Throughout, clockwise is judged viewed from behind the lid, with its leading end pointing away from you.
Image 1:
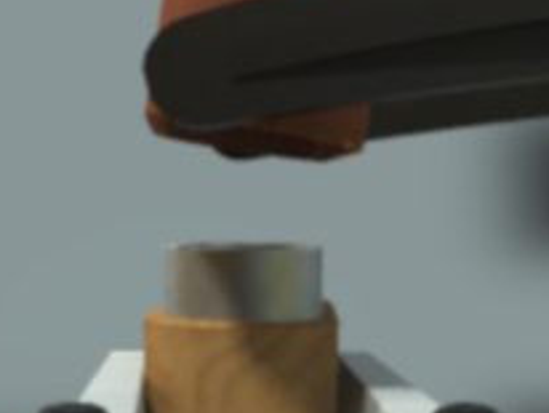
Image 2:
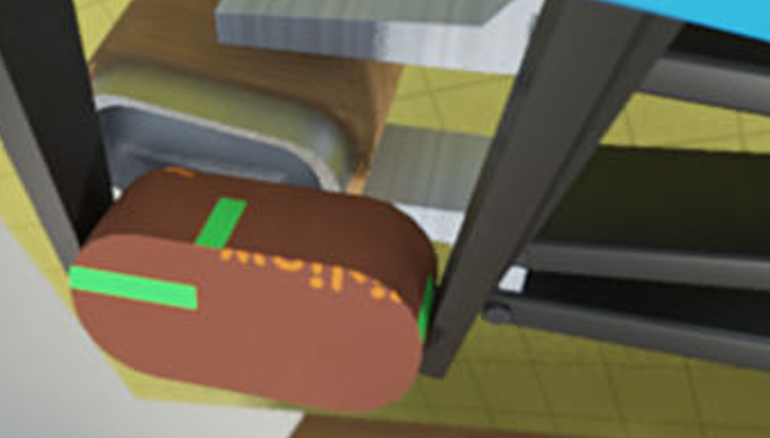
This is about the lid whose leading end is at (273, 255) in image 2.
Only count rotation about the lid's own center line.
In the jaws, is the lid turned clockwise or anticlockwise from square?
Anticlockwise

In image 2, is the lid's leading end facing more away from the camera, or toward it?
Away
